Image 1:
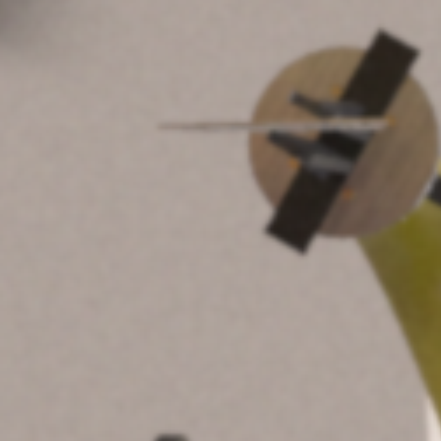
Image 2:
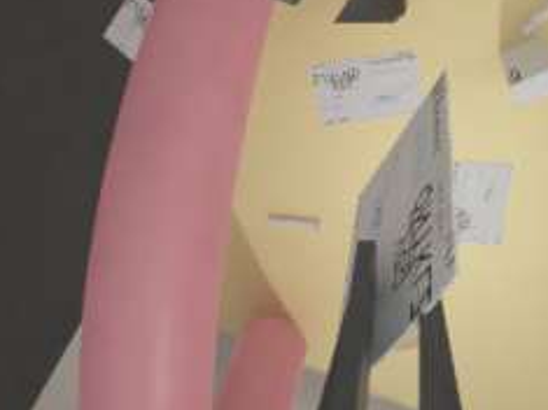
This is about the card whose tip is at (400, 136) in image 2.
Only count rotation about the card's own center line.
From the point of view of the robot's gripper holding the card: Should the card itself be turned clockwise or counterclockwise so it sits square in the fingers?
counterclockwise
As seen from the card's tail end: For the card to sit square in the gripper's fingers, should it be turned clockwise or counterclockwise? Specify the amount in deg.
31° counterclockwise
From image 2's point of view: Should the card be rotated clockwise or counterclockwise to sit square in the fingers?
counterclockwise
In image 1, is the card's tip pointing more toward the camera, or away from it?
toward
